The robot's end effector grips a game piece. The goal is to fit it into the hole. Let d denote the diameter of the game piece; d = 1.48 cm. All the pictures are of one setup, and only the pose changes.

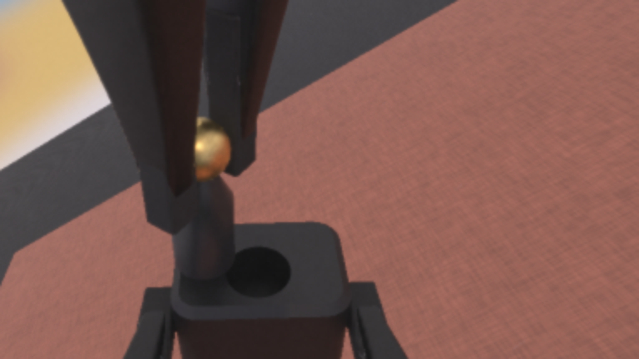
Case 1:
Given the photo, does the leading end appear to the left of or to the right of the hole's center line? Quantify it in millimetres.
12.9 mm left
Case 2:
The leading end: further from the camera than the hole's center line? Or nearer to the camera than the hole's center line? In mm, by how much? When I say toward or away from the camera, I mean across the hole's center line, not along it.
3.0 mm further
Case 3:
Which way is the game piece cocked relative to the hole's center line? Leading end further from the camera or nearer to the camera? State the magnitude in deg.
0°

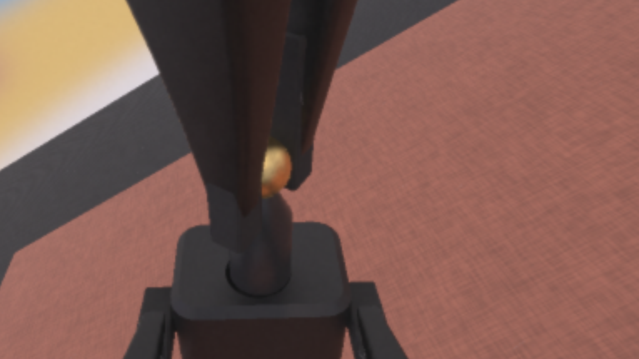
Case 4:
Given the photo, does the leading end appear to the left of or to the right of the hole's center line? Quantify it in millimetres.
0.5 mm right
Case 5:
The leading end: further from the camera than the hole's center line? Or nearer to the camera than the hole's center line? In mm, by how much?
0.4 mm nearer
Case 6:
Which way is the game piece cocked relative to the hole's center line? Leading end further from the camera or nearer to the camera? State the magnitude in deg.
0°

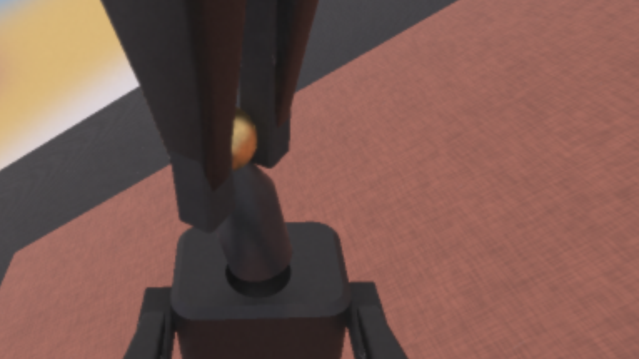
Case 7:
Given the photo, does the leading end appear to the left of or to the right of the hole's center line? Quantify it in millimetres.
0.6 mm right
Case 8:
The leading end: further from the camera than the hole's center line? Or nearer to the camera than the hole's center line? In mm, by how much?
4.6 mm nearer
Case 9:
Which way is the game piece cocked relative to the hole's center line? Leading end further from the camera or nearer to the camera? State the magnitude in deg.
2° nearer

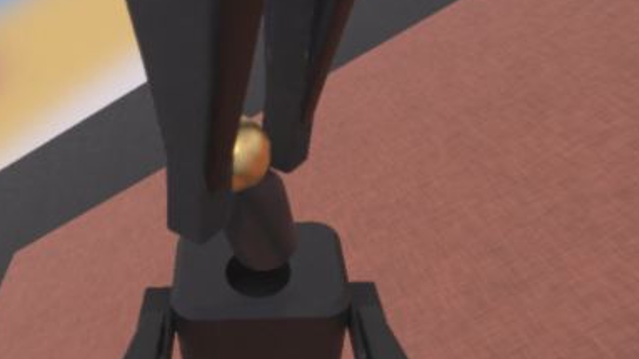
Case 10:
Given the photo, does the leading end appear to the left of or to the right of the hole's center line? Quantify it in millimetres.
1.7 mm right
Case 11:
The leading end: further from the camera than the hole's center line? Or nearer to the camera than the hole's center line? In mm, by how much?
3.0 mm nearer
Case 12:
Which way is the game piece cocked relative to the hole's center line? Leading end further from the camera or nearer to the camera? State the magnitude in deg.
15° further

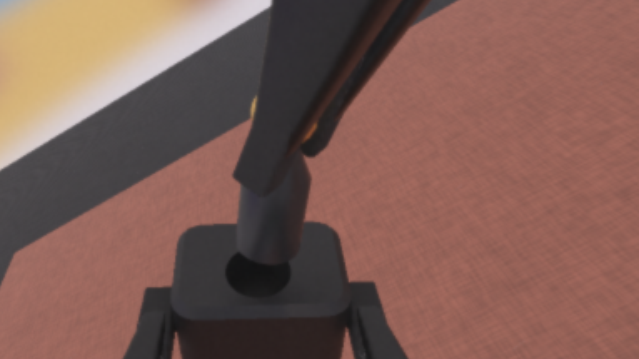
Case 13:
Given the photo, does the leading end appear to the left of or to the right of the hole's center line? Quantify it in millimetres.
2.2 mm right
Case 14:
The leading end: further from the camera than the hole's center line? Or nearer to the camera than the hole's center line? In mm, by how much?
1.5 mm nearer
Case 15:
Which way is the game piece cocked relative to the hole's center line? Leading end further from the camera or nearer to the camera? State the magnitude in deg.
8° nearer

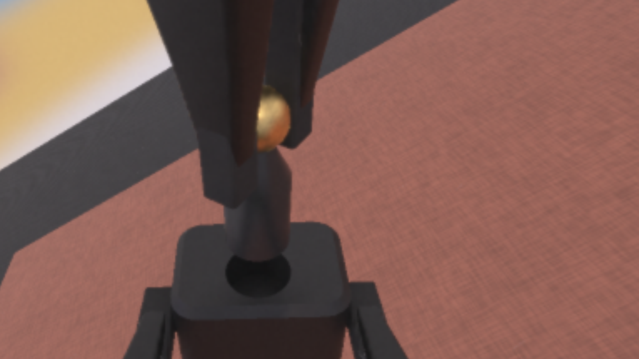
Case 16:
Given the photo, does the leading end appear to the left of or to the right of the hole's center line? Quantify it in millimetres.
0.0 mm
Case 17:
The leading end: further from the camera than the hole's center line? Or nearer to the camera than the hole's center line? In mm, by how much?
0.0 mm
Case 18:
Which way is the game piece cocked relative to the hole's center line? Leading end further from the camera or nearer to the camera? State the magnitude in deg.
0°

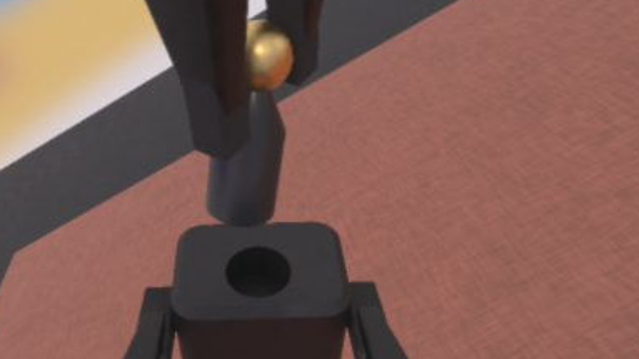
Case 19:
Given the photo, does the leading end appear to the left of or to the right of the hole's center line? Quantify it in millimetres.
3.7 mm left
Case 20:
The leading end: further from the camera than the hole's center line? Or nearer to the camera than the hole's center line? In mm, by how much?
2.3 mm nearer
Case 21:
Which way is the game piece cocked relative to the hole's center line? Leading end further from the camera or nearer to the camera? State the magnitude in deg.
14° nearer

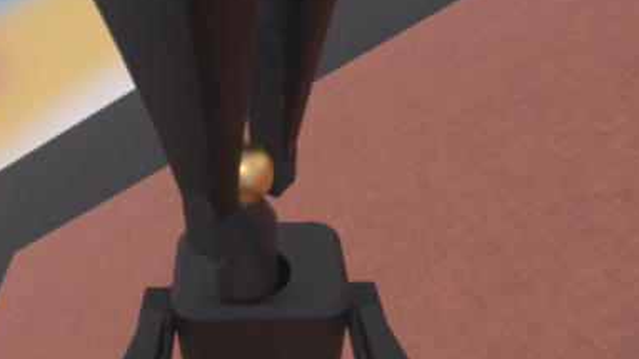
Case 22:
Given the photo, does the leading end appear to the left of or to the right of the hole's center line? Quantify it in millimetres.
2.8 mm left
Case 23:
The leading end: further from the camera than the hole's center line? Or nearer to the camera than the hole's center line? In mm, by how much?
2.2 mm nearer
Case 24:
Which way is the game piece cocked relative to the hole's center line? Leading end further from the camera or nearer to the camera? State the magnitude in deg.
3° further
